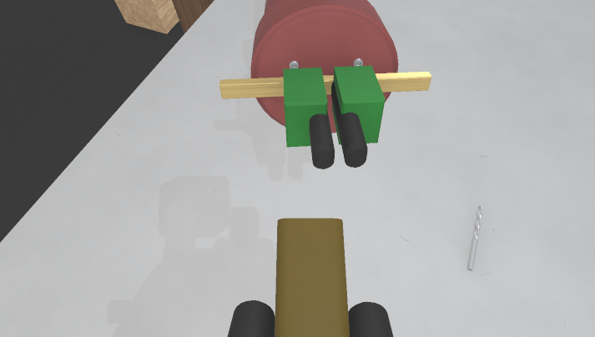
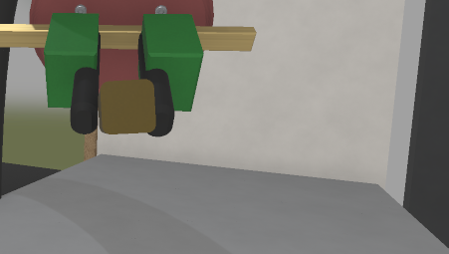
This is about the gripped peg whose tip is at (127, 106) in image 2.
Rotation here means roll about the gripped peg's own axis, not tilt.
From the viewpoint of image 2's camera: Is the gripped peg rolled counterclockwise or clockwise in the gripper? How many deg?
5° counterclockwise
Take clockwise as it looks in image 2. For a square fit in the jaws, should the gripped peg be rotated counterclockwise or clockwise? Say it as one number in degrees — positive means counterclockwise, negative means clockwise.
-5
